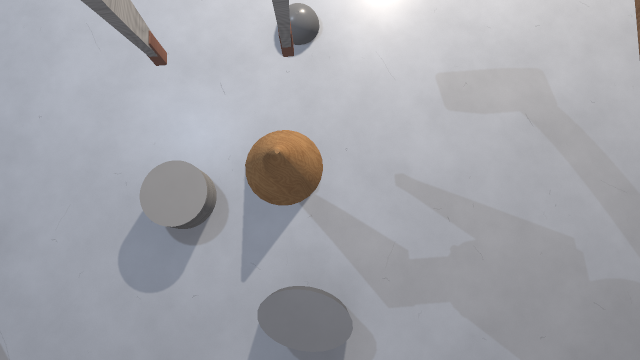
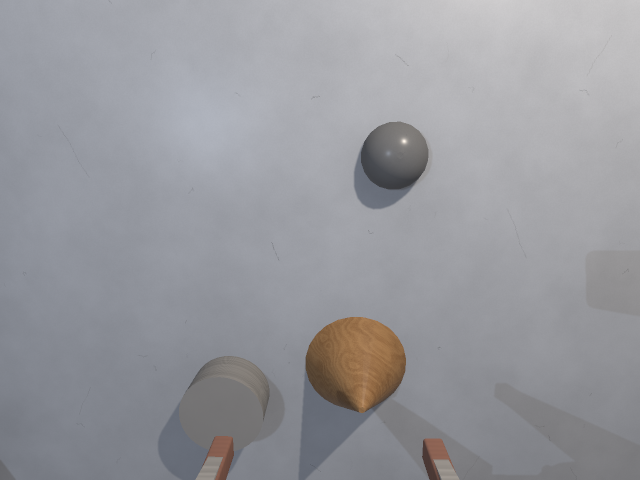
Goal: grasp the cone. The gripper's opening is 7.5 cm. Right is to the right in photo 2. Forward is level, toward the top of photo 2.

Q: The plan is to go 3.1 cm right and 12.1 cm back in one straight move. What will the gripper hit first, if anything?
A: Nothing
